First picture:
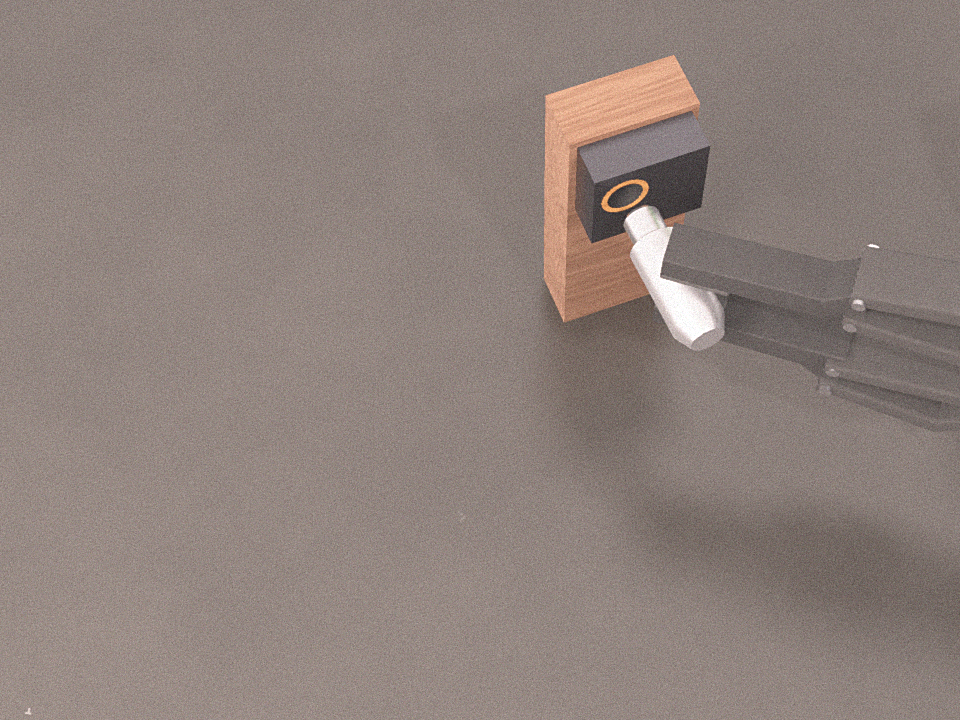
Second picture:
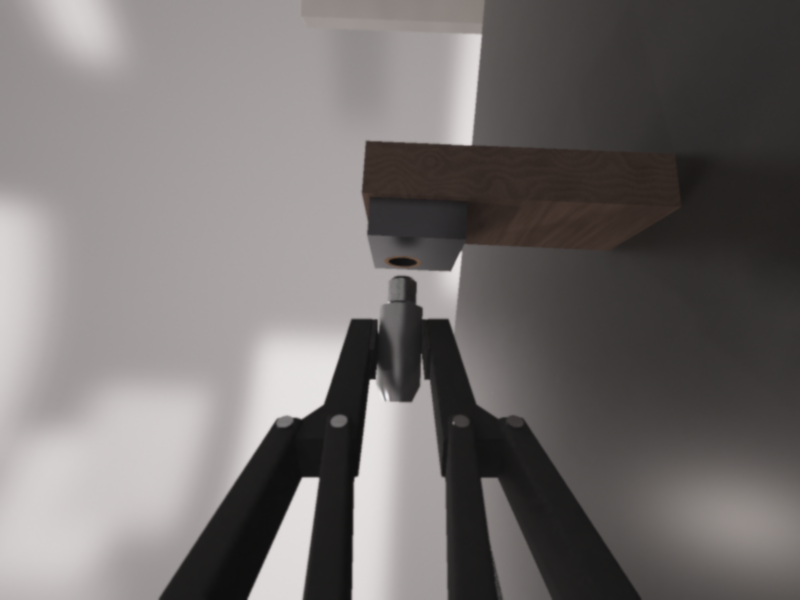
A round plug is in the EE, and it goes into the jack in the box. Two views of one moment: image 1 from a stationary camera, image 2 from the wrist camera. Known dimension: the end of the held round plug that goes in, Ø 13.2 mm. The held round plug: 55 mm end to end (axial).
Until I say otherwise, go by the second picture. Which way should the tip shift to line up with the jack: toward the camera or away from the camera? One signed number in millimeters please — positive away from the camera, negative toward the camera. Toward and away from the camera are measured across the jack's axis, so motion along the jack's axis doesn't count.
1.6
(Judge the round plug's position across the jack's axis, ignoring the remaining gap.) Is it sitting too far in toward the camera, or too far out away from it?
Too far in toward the camera
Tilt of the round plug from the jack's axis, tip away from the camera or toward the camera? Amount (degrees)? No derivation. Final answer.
away, 2 deg
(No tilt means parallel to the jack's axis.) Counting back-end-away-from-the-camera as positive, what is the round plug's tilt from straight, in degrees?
-2 degrees
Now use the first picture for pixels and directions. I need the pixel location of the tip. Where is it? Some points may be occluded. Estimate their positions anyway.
[638, 213]
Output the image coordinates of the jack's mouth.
[625, 195]
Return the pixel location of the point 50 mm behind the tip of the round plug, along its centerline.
[700, 327]
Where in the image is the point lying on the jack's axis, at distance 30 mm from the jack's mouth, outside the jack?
[658, 263]
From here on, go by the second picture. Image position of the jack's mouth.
[402, 262]
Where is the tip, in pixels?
[403, 278]
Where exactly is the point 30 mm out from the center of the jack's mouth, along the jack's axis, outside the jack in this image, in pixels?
[399, 324]
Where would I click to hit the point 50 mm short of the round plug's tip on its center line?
[397, 389]
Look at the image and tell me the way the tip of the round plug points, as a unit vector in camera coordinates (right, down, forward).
[0.05, -0.97, 0.25]
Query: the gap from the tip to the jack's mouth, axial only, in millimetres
8.4 mm
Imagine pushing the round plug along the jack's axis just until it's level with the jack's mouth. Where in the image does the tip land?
[403, 261]
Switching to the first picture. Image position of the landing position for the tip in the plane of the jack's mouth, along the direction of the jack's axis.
[629, 195]
